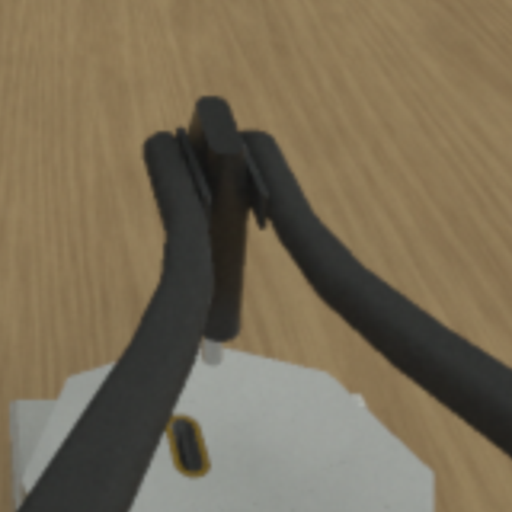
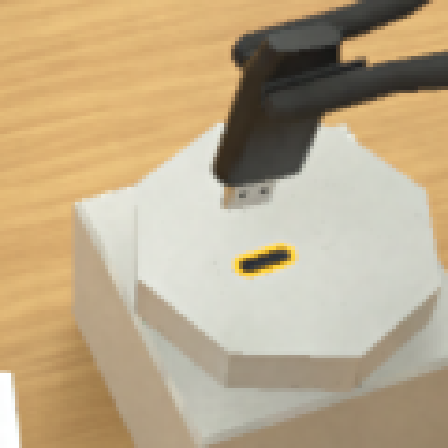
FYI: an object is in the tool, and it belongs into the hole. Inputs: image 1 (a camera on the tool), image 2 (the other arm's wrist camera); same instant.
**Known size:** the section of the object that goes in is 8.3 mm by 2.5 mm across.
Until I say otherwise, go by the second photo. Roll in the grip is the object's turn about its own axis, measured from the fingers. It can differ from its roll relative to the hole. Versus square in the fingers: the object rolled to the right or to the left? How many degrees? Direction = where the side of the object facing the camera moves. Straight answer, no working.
Right, 0.1°
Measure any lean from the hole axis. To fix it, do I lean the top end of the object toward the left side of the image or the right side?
Left side
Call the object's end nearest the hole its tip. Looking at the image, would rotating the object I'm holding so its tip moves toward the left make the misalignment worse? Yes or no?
Yes
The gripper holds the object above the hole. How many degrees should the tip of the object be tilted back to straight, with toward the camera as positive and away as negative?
-4.1°
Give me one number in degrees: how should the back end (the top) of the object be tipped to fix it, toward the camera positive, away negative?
+4.1°
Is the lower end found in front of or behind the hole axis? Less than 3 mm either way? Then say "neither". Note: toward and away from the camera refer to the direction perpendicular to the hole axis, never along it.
neither
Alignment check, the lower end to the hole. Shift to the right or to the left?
Right
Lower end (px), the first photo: [206, 340]
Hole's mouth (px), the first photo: [187, 445]
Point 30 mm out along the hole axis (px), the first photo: [192, 232]
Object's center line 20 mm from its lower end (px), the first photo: [213, 214]
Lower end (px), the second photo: [244, 201]
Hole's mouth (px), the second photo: [265, 260]
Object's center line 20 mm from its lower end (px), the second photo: [279, 106]
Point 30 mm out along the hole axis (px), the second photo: [287, 129]
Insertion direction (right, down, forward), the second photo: [0.03, 0.65, 0.76]
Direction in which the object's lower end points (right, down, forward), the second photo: [-0.13, 0.67, 0.73]
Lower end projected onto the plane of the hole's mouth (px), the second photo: [237, 253]
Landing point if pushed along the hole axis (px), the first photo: [204, 424]
